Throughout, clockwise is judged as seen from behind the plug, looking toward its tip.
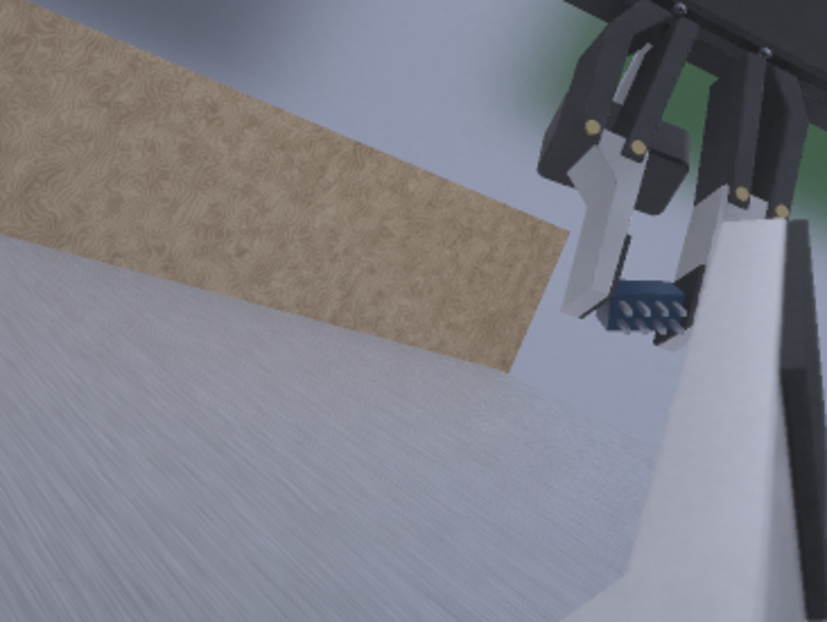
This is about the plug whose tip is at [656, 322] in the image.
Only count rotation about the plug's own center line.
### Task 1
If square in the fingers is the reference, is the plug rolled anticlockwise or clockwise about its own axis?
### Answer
clockwise
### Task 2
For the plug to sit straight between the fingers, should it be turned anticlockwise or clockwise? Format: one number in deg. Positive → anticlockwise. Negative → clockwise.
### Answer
19
